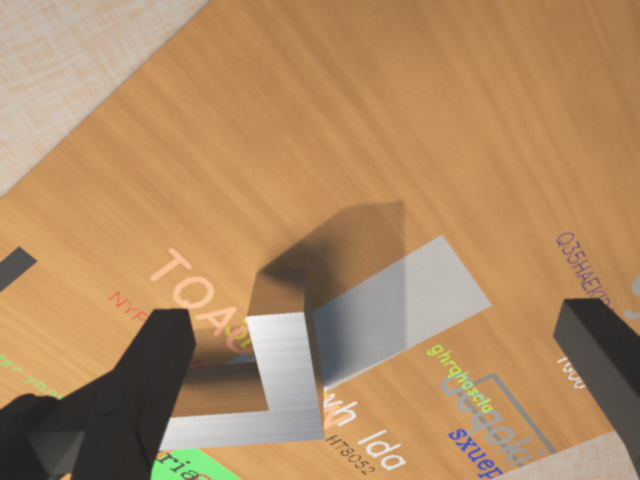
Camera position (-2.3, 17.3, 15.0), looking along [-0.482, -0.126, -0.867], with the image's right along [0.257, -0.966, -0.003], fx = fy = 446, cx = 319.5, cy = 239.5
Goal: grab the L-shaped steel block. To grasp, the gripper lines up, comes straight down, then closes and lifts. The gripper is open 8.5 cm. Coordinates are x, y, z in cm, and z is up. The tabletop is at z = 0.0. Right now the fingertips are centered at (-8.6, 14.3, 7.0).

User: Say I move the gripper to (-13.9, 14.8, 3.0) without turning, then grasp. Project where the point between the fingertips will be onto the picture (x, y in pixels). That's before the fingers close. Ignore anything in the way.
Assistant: (306, 358)

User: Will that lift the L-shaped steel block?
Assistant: No

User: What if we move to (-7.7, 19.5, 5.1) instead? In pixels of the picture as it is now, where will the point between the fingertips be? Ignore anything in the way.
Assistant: (178, 203)

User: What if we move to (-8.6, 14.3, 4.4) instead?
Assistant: (364, 261)

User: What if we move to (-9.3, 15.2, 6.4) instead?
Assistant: (329, 320)

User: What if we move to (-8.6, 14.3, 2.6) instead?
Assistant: (359, 231)
